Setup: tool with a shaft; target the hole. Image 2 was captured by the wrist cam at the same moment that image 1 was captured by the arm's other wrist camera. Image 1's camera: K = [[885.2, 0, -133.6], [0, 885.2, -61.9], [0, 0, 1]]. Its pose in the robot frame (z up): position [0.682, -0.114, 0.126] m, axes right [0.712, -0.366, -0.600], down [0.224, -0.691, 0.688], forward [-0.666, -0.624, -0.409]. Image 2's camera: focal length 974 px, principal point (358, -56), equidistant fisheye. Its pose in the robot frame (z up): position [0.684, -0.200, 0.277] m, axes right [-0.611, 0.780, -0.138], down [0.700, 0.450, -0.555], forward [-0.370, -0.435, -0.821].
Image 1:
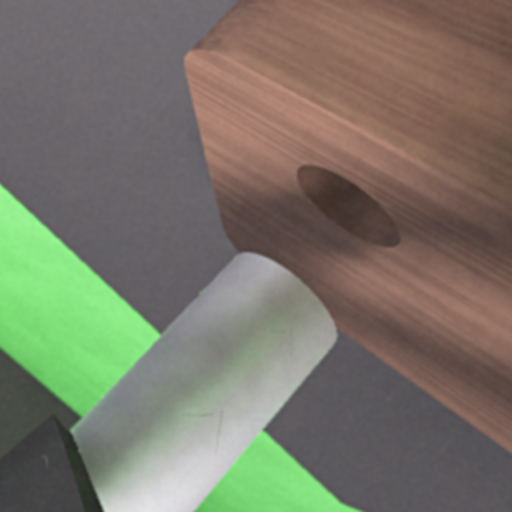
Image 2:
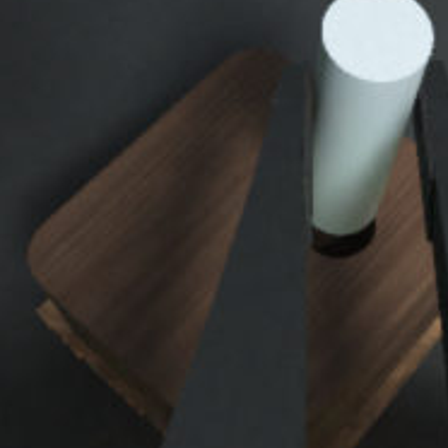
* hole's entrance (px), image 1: (346, 205)
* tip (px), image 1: (282, 299)
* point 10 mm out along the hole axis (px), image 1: (312, 246)
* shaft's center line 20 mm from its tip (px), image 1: (206, 384)
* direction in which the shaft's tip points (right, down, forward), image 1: [0.77, -0.51, 0.37]
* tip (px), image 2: (339, 197)
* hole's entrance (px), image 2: (338, 224)
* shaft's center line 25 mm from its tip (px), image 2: (349, 152)
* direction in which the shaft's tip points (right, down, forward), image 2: [-0.11, 0.59, 0.80]
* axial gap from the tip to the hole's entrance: 22.0 mm
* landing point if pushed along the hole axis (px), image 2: (341, 239)
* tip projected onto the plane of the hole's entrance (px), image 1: (360, 205)
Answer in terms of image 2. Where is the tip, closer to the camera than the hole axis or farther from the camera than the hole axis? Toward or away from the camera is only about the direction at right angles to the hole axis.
closer
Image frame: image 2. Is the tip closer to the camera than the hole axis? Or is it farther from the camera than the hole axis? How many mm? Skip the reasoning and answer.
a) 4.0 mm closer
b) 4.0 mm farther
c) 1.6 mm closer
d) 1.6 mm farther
a
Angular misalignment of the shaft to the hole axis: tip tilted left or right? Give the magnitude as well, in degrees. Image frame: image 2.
6 degrees left
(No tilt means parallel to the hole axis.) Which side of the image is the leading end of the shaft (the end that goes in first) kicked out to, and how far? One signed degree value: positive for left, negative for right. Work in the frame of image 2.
6°
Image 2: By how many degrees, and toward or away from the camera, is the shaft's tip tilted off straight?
7 degrees, away from the camera.
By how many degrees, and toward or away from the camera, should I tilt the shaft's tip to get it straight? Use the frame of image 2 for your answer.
7 degrees, toward the camera.
